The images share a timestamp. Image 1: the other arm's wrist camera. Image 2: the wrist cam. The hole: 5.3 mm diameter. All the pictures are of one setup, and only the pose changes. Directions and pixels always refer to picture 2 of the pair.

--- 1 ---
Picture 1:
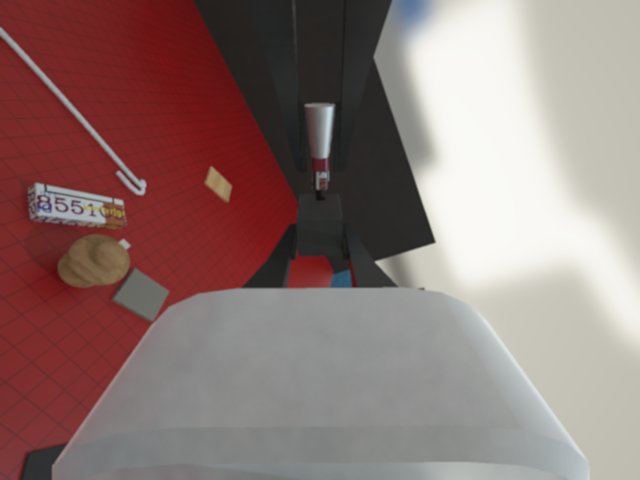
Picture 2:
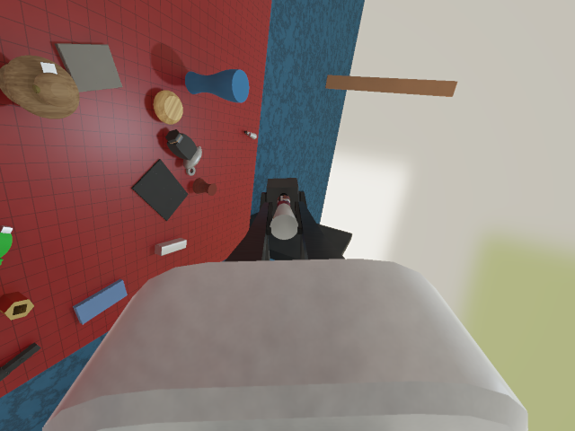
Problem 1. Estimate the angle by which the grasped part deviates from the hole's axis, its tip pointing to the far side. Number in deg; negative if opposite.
0

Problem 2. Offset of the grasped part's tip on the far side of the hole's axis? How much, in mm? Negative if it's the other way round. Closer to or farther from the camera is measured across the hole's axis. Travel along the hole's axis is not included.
0.0

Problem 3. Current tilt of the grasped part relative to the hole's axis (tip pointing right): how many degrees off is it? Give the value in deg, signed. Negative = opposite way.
0

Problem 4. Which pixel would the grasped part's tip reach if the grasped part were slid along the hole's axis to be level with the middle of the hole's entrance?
(283, 196)

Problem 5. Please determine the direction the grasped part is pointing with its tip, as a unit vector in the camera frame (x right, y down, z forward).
[-0.02, -0.42, 0.91]

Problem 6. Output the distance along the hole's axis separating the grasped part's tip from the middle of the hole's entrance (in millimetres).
1.6

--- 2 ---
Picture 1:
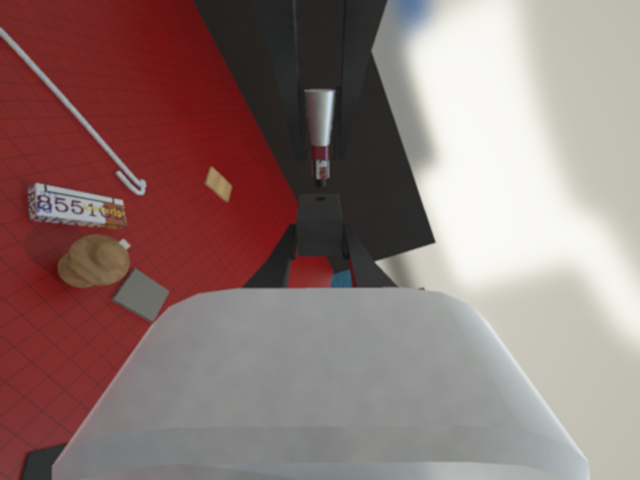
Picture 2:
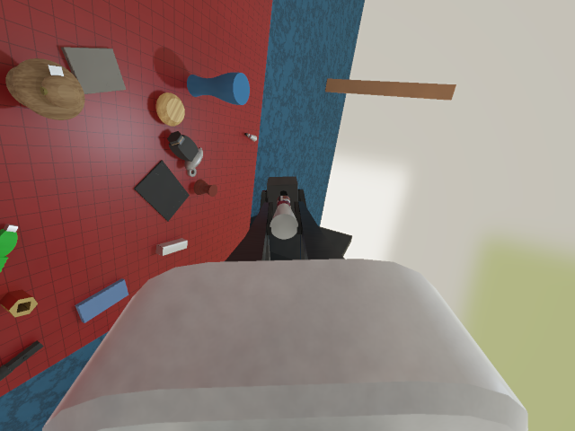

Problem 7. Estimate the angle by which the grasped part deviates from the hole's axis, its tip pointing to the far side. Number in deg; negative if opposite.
0

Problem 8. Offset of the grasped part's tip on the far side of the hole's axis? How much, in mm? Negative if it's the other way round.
0.0

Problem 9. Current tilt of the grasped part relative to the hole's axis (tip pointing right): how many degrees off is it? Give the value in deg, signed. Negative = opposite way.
0

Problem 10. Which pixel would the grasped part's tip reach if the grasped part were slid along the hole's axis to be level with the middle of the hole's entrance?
(283, 194)

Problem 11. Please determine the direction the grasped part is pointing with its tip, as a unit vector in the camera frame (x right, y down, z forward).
[-0.02, -0.41, 0.91]

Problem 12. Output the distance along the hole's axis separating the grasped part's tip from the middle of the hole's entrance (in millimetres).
7.1
